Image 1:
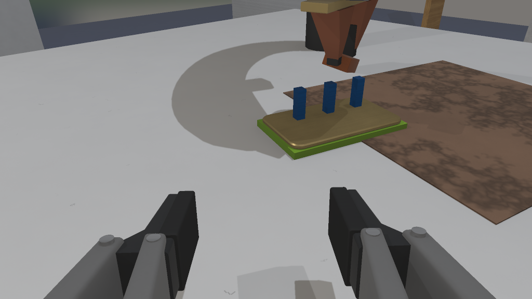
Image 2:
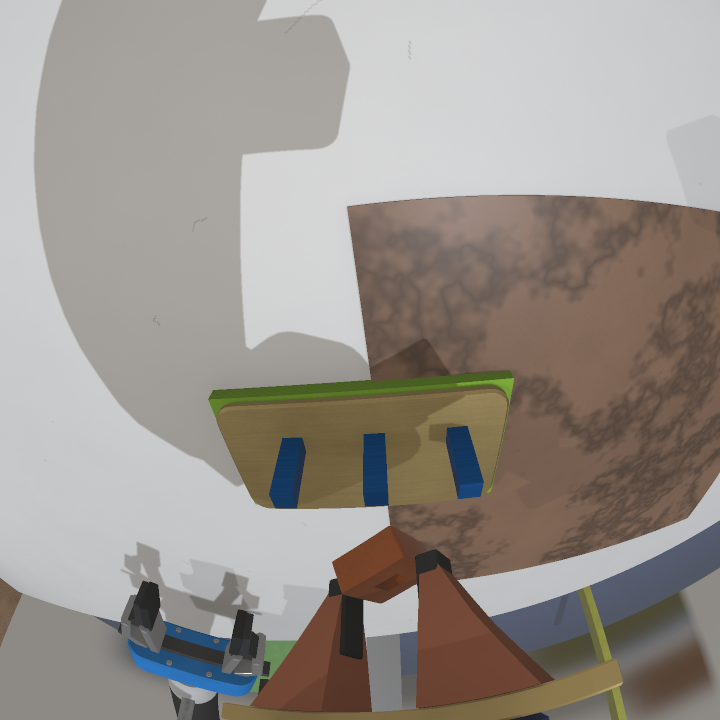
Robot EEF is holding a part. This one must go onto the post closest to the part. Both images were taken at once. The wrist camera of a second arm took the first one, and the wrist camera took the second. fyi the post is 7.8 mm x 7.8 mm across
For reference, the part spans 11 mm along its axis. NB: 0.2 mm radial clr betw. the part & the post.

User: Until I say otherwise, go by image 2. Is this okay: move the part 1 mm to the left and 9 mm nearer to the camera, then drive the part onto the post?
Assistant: No. Swing the part's back end 19 degrees to the left, pivoting on its leading end. Turn it 30 degrees clockwise, as seen from its back end. Then make that move, and push it straight on.
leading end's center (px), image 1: (338, 68)
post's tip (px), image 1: (330, 82)
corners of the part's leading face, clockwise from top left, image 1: (321, 63), (331, 64), (355, 72), (346, 72)
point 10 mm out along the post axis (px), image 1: (331, 71)
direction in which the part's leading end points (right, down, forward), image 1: [-0.28, 0.89, 0.35]
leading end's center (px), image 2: (379, 553)
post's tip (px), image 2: (376, 499)
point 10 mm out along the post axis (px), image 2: (376, 525)
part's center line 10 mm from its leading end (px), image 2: (390, 579)
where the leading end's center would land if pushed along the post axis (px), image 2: (378, 514)
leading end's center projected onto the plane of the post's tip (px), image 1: (336, 85)
